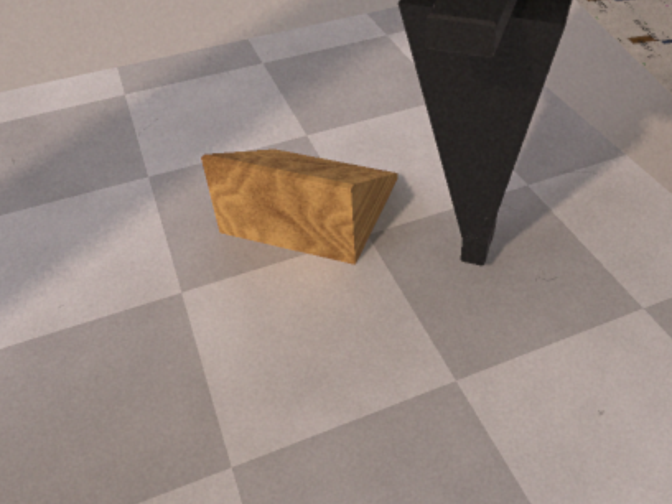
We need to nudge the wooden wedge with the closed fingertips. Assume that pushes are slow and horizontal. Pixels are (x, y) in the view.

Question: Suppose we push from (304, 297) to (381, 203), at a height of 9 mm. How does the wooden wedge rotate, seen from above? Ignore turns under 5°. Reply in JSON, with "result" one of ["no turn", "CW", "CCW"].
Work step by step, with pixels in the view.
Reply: In the view, it goes mostly up.
The center of mass is at (301, 192).
The push's line passes right of the center of mass.
Pushing up, right of the center of mass, turns it counterclockwise.
Answer: {"result": "CCW"}
